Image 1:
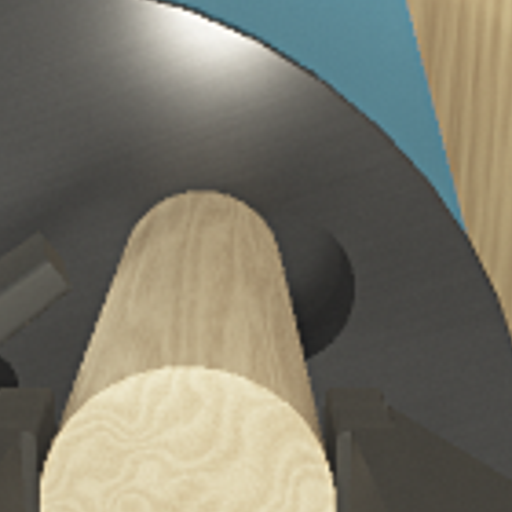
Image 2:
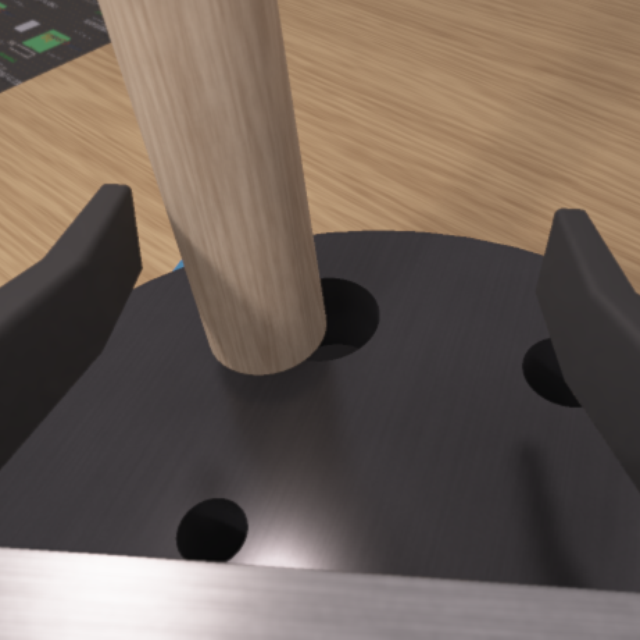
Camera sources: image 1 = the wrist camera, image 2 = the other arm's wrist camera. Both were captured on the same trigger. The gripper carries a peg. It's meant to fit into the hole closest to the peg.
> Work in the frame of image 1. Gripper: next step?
Move the peg 15.7 mm right and 5.7 mm toward the bottom of the picture. Then slide it straight in.
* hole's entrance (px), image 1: (278, 291)
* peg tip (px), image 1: (202, 271)
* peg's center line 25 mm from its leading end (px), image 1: (200, 300)
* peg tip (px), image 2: (267, 327)
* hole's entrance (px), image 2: (323, 317)
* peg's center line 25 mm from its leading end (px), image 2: (251, 259)
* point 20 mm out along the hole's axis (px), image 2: (315, 265)
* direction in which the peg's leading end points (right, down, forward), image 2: [0.11, 0.74, 0.66]
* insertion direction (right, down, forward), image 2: [0.11, 0.74, 0.66]
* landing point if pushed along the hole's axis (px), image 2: (271, 343)
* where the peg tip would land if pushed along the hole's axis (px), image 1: (202, 264)
